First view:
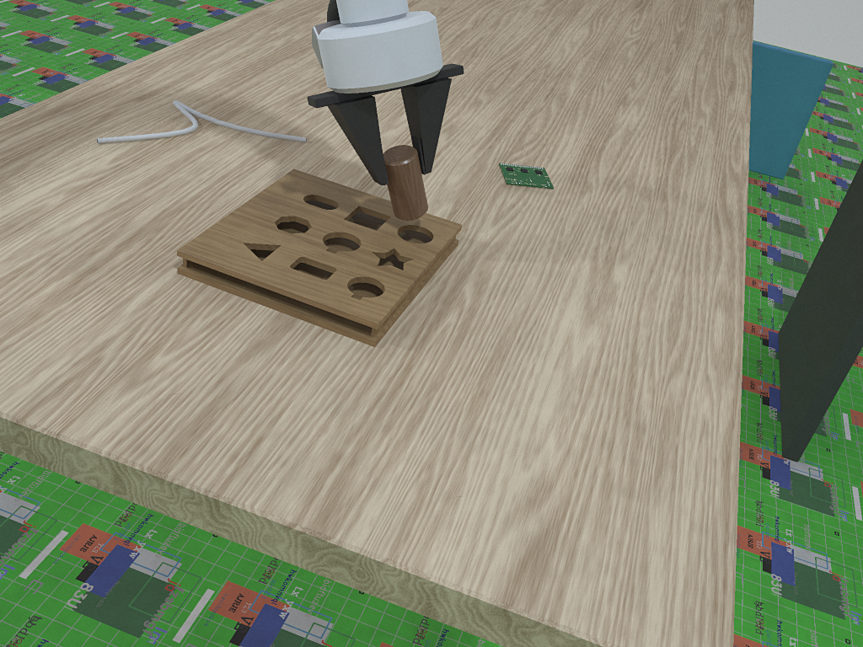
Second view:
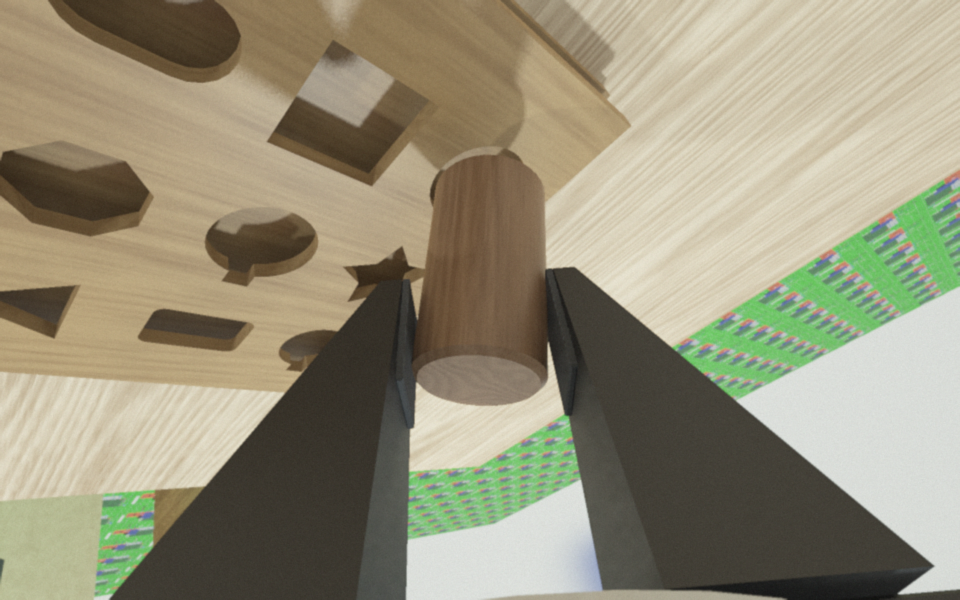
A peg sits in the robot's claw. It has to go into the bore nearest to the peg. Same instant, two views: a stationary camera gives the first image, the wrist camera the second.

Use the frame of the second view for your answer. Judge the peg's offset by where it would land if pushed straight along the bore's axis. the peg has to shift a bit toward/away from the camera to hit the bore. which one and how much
away, 11 mm
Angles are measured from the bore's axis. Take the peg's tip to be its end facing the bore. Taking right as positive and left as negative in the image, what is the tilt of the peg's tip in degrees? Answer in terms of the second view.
19.1°
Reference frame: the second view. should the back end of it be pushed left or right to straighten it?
right
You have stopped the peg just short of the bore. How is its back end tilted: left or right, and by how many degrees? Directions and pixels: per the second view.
Left, 19.1°
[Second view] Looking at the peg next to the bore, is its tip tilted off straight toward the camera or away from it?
Its tip is tilted off away from the camera.
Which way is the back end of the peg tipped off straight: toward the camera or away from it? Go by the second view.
The back end is tipped toward the camera.
